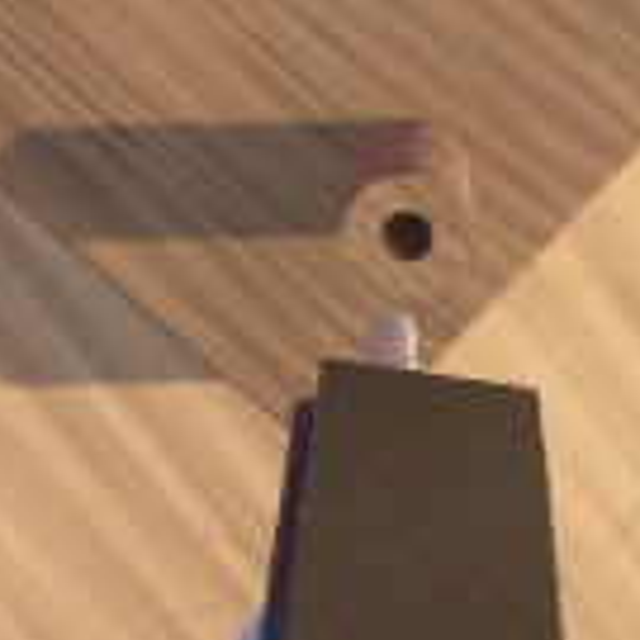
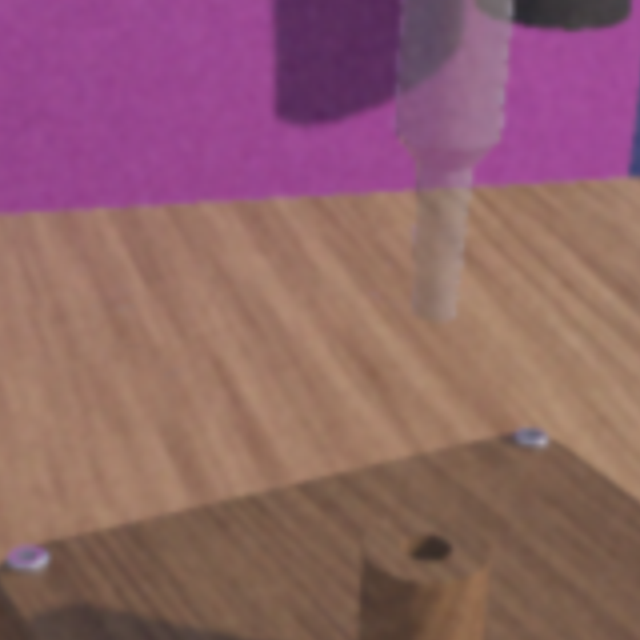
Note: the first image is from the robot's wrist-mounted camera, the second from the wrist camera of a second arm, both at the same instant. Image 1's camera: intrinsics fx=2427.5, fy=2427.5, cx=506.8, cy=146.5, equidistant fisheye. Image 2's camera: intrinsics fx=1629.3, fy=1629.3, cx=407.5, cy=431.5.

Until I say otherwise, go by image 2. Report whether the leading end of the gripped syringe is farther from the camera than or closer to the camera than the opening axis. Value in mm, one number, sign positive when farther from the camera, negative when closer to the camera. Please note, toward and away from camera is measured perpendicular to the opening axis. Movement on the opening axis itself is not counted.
-0.2
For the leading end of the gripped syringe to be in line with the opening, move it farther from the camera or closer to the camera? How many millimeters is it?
farther, 0.2 mm
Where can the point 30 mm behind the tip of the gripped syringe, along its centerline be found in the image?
[455, 24]
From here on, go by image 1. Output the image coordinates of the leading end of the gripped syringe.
[391, 331]
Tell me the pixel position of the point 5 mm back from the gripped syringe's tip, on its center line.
[390, 349]
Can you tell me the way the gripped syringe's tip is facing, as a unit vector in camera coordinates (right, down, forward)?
[-0.02, -0.28, 0.96]
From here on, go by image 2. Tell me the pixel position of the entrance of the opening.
[426, 547]
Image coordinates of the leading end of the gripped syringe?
[433, 313]
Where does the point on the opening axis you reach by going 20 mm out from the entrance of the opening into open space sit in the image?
[439, 387]
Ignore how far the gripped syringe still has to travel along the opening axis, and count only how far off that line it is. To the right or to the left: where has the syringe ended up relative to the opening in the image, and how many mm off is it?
To the left, 1.2 mm
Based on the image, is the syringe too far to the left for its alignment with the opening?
Yes
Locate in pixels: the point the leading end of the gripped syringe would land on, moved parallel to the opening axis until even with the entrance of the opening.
[416, 547]
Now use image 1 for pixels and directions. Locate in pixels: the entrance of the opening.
[407, 236]
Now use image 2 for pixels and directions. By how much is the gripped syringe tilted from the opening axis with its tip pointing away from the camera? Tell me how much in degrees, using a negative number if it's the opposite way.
0
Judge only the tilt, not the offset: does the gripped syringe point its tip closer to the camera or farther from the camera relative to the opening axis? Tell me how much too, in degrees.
0 degrees
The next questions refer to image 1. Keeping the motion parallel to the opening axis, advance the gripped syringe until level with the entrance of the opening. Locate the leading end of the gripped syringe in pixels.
[397, 240]
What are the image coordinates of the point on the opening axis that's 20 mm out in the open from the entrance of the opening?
[404, 297]
